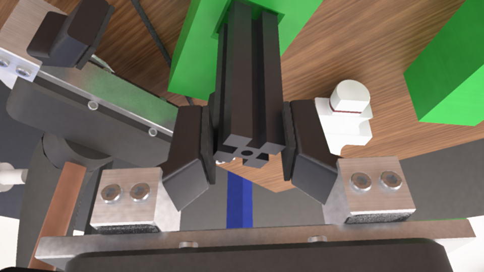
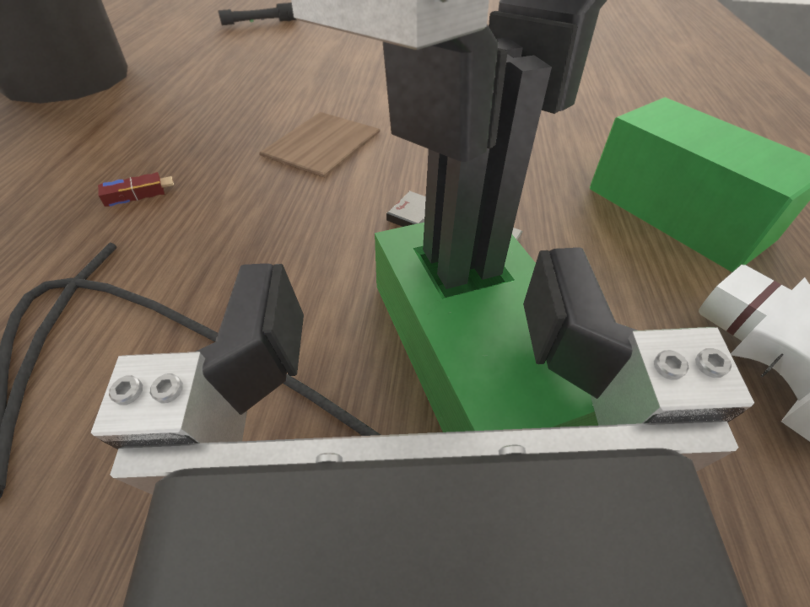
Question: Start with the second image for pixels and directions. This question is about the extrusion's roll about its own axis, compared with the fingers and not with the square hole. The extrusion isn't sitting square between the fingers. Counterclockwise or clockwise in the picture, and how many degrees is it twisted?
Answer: Clockwise, 26°
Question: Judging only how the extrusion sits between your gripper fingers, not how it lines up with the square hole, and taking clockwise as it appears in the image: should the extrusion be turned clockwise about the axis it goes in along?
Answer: No
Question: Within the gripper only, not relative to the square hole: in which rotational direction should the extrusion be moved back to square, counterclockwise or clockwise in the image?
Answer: Counterclockwise
